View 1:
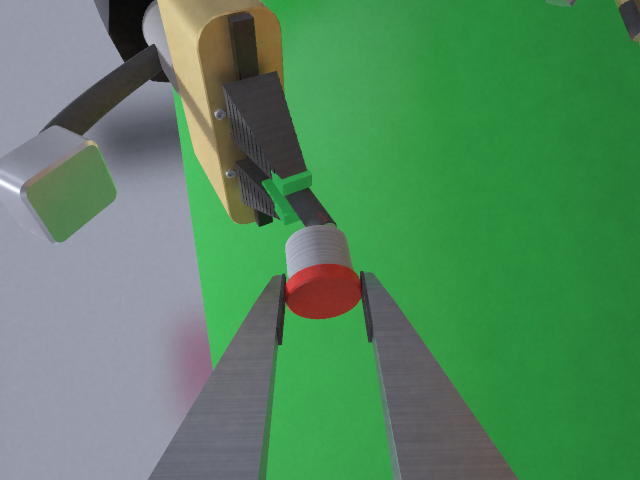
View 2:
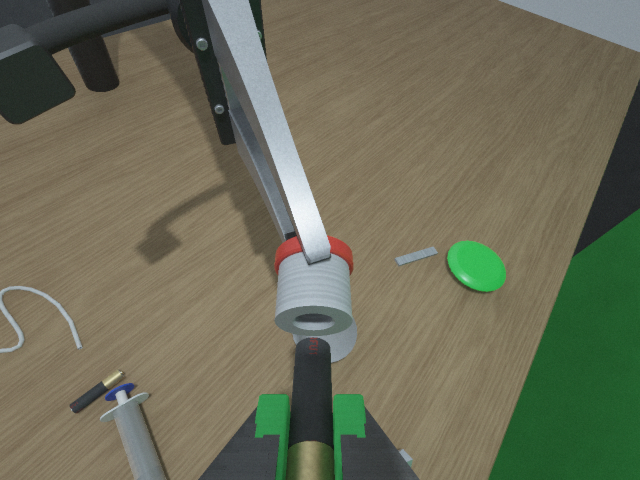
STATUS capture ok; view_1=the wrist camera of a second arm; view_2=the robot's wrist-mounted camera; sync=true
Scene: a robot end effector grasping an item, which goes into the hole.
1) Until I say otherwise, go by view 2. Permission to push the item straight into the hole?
No. Tilt the item's rear end 21.3 deg away from the viewer, pivoting on its leading end. Move the item 4.2 mm toward the viewer. Then push it straight in.
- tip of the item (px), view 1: (325, 232)
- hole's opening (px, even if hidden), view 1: (316, 246)
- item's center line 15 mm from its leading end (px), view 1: (307, 207)
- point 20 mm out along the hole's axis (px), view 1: (311, 208)
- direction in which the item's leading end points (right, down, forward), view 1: [0.47, 0.67, -0.58]
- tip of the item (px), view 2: (313, 348)
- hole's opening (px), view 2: (313, 322)
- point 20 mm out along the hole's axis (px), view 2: (313, 394)
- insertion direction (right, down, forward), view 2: [0.00, -0.81, 0.59]
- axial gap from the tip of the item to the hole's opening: 6.4 mm
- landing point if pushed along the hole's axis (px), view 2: (313, 327)
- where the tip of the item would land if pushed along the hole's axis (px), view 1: (327, 244)
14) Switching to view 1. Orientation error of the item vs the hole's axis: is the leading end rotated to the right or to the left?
right
